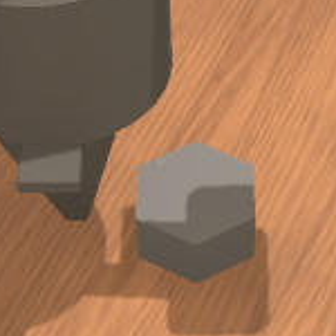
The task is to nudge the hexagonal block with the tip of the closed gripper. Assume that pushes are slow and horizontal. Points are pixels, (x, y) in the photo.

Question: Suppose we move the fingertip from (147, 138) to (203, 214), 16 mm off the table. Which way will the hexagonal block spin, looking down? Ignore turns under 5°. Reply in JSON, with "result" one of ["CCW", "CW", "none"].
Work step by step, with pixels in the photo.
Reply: In the photo, it goes mostly down.
The center of mass is at (196, 211). Projected to the push's height, it's at (196, 204).
The push's line passes through the center of mass.
Pushing down, through the center of mass, slides it with almost no turn.
Answer: {"result": "none"}
